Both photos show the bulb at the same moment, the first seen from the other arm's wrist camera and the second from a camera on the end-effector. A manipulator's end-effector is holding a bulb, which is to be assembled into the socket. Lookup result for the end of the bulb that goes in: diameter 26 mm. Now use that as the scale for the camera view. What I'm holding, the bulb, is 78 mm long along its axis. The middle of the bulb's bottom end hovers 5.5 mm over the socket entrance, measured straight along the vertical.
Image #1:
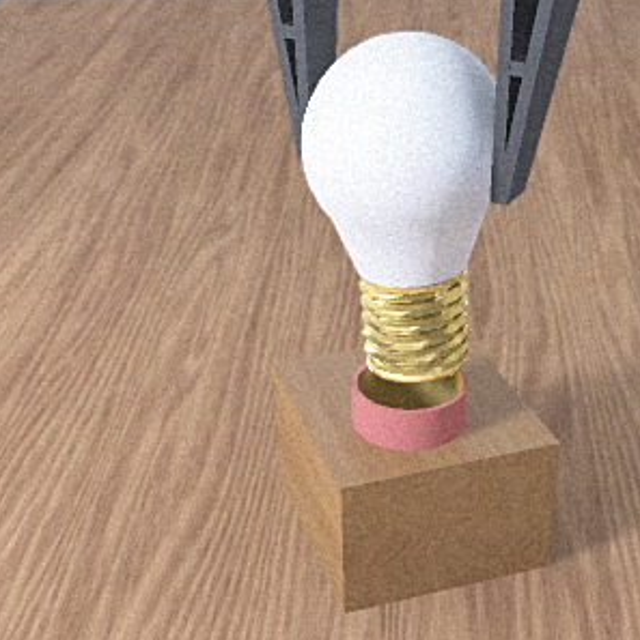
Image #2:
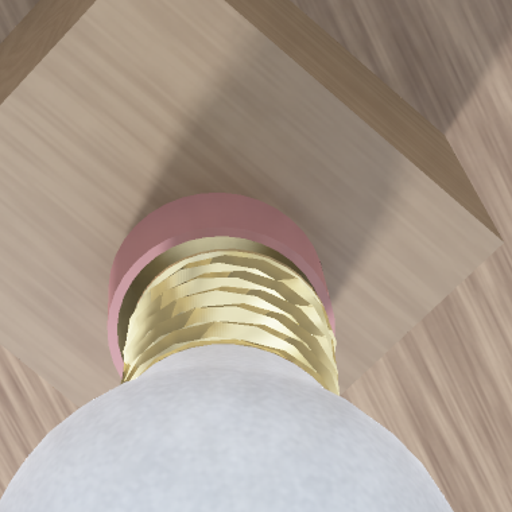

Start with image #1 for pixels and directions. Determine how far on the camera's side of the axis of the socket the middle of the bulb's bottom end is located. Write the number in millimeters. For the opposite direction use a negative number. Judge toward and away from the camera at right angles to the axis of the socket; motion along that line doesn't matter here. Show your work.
Image #1: leading end at (416, 359), socket at (409, 381)
Image #2: leading end at (230, 337), socket at (220, 331)
Let g be the gap along the axis, d the offset away from image #1's camera, and s the offset to the right in image #1
s ≈ 1.7 mm
In image #1 it looks 5.4 mm out along the axis: 0.85 g + 0.52 d = 5.4
In image #2 it looks 0.9 mm out along the axis: 0.47 g - 0.83 d - 0.31 s = 0.9
Solving: g = 5.5 mm, d = 1.4 mm
Answer: -1.4
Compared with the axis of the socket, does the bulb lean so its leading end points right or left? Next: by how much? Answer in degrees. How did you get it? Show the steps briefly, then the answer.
Leading end at (416, 359)
50 mm back along its center line: (406, 165)
If it were straight, that would be at (420, 167)
The difference has a component of 14.0 px left
At about 4.46 px/mm, that's 14.0 / 4.46 = 3.1 mm
Its back end leans asin(3.1 / 50) = 4° that way, so its leading end points right
Answer: right, 4 degrees
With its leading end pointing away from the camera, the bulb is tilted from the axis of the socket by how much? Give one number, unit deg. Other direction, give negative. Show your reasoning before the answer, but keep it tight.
If it were straight, the bulb would be seen about 60° from end-on
It's seen about 61° from end-on
Its back end leans 61 - 60 = 1° away from the camera, so its leading end points towards the camera
Answer: -1
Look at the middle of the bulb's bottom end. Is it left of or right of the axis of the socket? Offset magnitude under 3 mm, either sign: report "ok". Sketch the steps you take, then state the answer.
Leading end at (416, 359), socket at (409, 381)
Gap along the axis ≈ 5.5 mm
Pushed straight in, it lands at (416, 378)
Its miss has a component of 6.8 px right
Scale that way ≈ 3.97 px/mm
Offset = 6.8 / 3.97 = 1.7 mm
Answer: ok
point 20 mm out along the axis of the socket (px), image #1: (410, 310)
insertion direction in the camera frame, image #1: [0.04, 0.81, 0.59]
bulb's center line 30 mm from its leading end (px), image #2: (227, 472)
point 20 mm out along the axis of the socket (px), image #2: (229, 412)
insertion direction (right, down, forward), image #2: [0.07, -0.28, 0.96]
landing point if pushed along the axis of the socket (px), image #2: (227, 317)
